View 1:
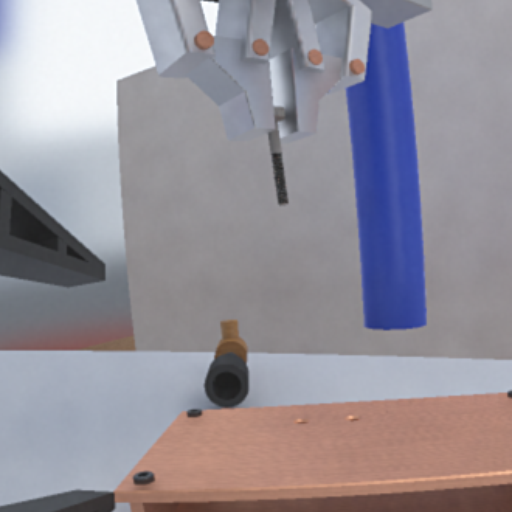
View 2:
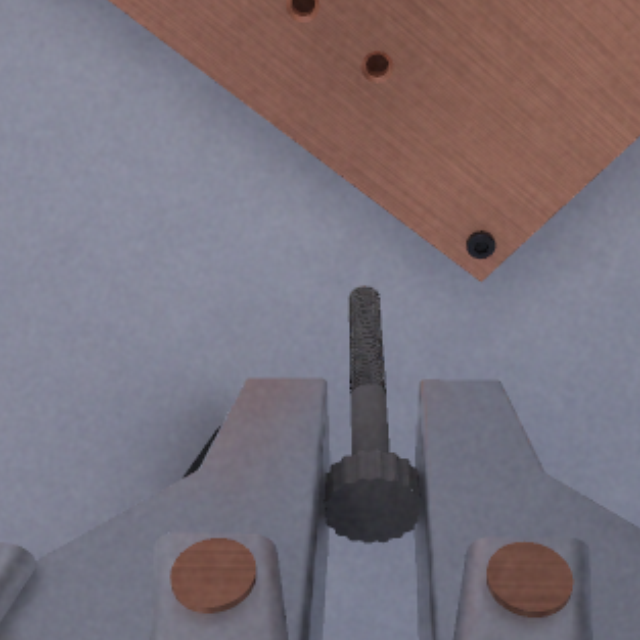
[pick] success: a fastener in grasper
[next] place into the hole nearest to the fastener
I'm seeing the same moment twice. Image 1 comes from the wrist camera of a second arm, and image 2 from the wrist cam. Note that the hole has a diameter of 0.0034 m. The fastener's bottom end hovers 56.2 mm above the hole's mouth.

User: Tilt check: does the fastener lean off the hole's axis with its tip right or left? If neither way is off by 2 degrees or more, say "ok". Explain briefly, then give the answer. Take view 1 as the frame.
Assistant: Tip at (283, 205)
10 mm back along its center line: (278, 167)
If it were straight, that would be at (280, 166)
The difference has a component of 2.6 px left
At about 3.94 px/mm, that's 2.6 / 3.94 = 0.7 mm
Its tail end leans asin(0.7 / 10) = 4° that way, so its tip points right
So: Right
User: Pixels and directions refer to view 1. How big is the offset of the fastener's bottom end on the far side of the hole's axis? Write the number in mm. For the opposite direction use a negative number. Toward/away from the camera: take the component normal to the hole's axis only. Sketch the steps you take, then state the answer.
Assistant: View 1: tip at (283, 205), hole at (302, 421)
View 2: tip at (364, 297), hole at (377, 67)
Let g be the gap along the axis, d the offset away from view 1's camera, and s the offset to the right in view 1
s ≈ -0.8 mm
In view 1 it looks 54.6 mm out along the axis: 0.96 g + 0.29 d = 54.6
In view 2 it looks 20.8 mm out along the axis: 0.32 g + 0.76 d - 0.56 s = 20.8
Solving: g = 55.9 mm, d = 3.2 mm
So: 3.2
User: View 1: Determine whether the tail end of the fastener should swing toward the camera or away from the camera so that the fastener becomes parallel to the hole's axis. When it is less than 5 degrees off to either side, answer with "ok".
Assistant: ok
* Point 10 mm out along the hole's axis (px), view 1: (299, 384)
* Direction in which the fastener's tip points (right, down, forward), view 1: [0.13, 0.97, 0.21]
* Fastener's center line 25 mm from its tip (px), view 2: (373, 505)
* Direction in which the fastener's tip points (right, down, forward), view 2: [-0.03, -0.61, 0.79]
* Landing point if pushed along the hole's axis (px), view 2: (369, 86)
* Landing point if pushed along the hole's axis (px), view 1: (298, 418)
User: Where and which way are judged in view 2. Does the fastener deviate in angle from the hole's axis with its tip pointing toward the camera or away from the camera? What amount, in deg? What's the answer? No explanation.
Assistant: Toward, 3 degrees
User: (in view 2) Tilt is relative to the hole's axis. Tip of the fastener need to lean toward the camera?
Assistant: No
